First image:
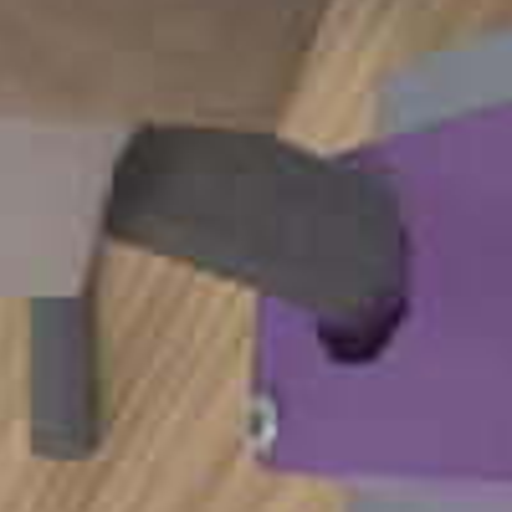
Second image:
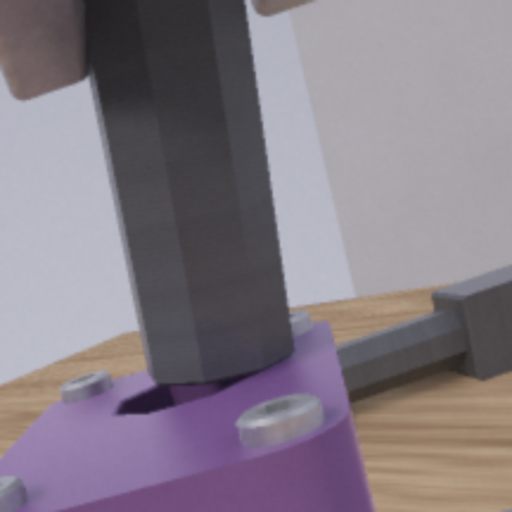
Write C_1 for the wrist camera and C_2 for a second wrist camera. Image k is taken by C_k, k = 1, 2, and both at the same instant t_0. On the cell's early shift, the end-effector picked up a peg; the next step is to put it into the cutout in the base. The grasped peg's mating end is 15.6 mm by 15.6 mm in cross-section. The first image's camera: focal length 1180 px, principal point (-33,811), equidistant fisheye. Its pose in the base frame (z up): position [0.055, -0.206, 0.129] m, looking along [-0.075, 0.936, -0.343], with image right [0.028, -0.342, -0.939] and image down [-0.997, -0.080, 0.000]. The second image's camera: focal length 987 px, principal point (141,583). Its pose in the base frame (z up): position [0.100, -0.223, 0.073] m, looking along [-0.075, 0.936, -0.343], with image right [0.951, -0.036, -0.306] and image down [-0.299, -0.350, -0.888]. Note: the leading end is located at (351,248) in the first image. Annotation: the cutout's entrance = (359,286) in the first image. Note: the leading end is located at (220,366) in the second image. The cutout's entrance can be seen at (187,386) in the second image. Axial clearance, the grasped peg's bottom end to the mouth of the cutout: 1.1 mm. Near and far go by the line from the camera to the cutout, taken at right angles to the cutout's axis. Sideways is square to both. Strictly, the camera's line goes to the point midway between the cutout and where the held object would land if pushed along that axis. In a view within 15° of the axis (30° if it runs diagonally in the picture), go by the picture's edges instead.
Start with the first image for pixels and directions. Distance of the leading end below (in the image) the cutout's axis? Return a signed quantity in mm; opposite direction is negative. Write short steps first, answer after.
Leading end at (351,248), cutout at (359,286)
Gap along the axis ≈ 1.1 mm
Pushed straight in, it lands at (359,251)
Its miss has a component of 34.2 px toward the top of the picture
Scale that way ≈ 9.05 px/mm
Offset = 34.2 / 9.05 = 3.8 mm
Answer: -3.8
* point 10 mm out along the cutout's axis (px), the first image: (282,265)
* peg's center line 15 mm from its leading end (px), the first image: (236,199)
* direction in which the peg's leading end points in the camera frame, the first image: [0.92, 0.10, 0.38]
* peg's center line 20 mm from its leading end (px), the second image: (187,175)
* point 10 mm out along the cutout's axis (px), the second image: (161,298)
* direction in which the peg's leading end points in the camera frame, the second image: [0.20, 0.90, 0.38]
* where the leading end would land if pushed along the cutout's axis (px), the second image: (222,375)
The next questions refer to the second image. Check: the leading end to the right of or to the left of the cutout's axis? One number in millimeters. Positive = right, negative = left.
4.1
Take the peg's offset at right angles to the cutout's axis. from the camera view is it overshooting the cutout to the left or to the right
to the right
